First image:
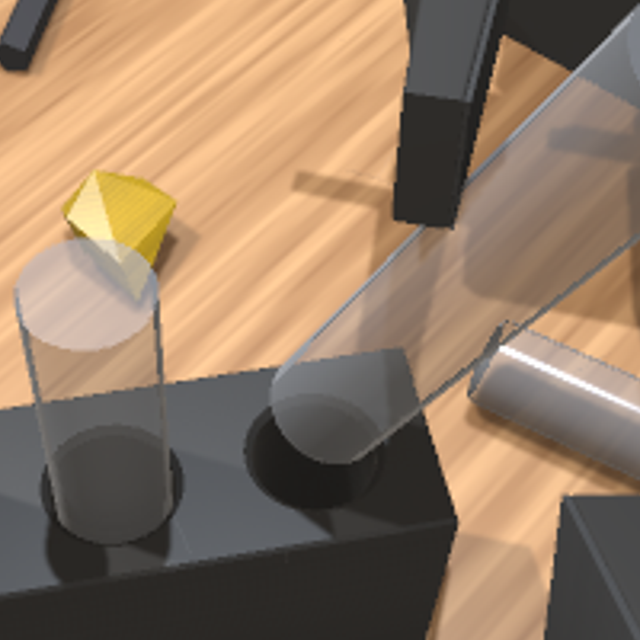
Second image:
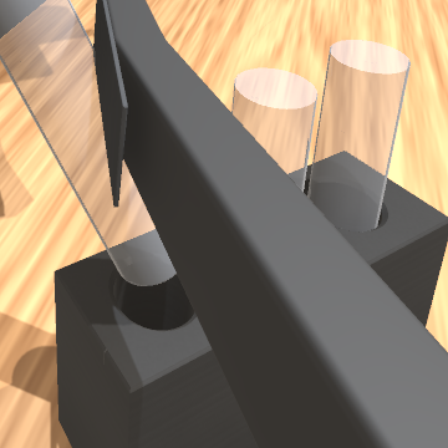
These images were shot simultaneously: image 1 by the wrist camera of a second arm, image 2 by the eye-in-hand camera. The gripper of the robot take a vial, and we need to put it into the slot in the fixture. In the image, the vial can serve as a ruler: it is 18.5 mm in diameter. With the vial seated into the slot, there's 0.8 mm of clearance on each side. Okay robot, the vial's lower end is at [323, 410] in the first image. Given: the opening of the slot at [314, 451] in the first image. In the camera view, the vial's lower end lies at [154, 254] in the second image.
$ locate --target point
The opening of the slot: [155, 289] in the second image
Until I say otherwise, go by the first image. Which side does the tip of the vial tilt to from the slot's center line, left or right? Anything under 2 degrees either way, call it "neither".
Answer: Left
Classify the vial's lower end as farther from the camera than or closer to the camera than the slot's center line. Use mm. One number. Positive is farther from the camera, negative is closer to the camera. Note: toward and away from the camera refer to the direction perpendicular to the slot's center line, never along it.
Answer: 0
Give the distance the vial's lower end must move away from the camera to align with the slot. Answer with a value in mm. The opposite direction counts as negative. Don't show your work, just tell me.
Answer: 0
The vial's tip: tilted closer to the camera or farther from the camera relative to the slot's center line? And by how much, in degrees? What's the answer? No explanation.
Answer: Farther, 6 degrees
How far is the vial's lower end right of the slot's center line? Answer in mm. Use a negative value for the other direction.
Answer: +1
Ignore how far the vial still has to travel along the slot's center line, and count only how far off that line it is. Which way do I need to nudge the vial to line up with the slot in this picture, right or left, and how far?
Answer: Left, 1 mm
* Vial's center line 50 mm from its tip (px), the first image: [506, 246]
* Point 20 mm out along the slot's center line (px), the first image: [321, 377]
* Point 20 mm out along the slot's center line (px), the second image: [158, 223]
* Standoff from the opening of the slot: 11 mm
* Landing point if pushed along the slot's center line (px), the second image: [152, 290]
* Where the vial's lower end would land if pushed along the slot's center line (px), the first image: [319, 450]
